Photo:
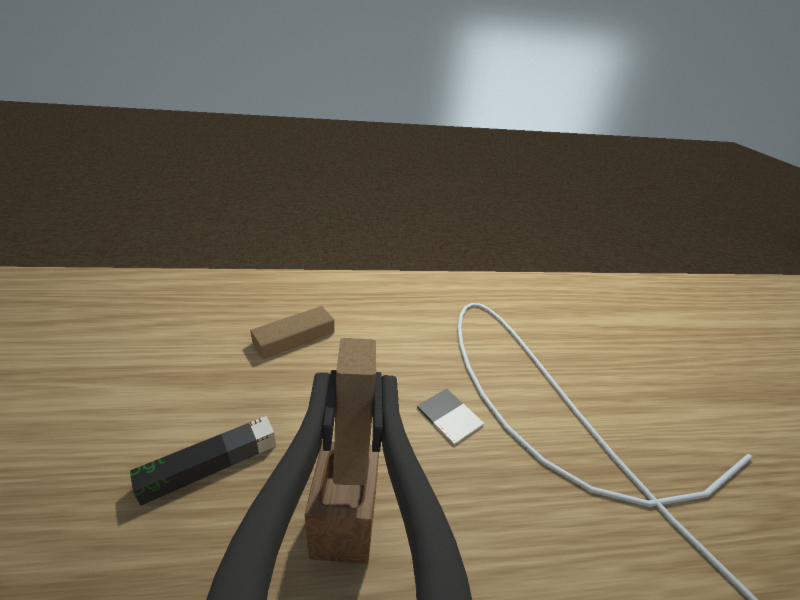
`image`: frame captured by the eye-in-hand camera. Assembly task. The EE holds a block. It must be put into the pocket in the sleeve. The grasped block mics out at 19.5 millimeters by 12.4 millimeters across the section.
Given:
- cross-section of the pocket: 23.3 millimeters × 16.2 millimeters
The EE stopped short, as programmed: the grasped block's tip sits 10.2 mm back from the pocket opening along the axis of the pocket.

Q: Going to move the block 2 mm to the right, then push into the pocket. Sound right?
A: Not yet. That move goes the wrong way. Tilt the block's upper end 7 degrees nearer to the camera, pivoting on its leading end. Turn it 5 degrees clockwise, as seen from its upper end. Shift the block 2 mm to the left. Then push it straight in.
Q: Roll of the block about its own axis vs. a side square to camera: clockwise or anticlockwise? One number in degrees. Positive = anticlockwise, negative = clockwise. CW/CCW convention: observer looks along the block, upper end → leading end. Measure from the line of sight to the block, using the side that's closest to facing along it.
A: 0
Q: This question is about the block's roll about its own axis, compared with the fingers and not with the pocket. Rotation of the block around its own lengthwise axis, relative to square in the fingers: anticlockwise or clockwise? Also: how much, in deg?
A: 0 degrees
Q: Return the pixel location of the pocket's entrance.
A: [344, 477]
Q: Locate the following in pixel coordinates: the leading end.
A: [350, 463]
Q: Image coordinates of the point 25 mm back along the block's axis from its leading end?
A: [353, 416]
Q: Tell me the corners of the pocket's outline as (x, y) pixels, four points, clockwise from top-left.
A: [330, 450], [368, 453], [361, 507], [318, 503]
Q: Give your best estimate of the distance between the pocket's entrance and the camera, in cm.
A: 18.5 cm
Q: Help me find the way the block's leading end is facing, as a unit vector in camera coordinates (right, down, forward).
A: [-0.10, 0.87, 0.48]
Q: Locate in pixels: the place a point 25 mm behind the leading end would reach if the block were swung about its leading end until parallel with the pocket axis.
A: [351, 422]
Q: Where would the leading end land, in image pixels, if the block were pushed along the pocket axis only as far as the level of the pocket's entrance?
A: [350, 477]
